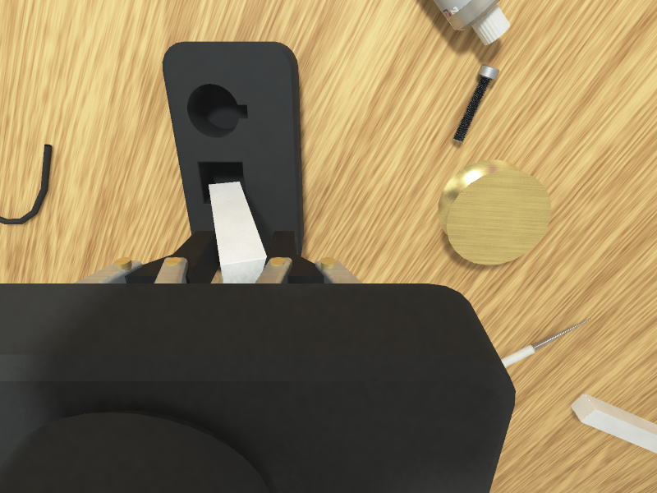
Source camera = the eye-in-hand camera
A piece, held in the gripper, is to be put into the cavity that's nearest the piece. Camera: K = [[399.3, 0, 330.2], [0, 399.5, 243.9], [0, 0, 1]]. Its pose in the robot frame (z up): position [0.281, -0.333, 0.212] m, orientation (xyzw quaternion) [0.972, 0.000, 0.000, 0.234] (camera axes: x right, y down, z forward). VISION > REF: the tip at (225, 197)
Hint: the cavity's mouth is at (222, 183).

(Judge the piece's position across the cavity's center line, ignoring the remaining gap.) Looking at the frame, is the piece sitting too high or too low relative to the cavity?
Too low
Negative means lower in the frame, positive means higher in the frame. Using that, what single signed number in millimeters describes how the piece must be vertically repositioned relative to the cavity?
+5.8 mm
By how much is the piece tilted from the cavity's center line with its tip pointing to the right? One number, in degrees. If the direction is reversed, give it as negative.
-18
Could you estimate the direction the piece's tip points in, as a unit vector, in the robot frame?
[-0.30, 0.01, -0.95]
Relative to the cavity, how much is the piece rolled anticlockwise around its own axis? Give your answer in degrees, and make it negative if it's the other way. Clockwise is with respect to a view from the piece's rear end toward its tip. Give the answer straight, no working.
0
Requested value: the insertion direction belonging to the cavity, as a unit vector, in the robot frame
[0.00, 0.00, -1.00]
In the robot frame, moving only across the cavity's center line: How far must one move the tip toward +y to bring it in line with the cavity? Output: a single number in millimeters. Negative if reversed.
+5.8
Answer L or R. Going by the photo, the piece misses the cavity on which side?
R
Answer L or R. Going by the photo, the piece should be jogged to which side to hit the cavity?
L
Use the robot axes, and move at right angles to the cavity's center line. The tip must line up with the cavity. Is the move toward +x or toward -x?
-x
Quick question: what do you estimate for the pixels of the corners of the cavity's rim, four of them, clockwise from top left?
(197, 162), (242, 162), (246, 204), (204, 204)
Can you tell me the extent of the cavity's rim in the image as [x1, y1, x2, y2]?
[197, 162, 246, 204]
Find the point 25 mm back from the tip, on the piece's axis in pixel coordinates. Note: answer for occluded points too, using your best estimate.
(230, 216)
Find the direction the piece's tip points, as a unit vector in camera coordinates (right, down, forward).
[-0.30, -0.44, 0.84]
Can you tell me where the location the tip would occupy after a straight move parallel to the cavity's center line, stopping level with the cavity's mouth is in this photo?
(227, 194)
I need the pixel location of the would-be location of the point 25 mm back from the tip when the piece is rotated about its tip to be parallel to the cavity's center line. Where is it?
(212, 217)
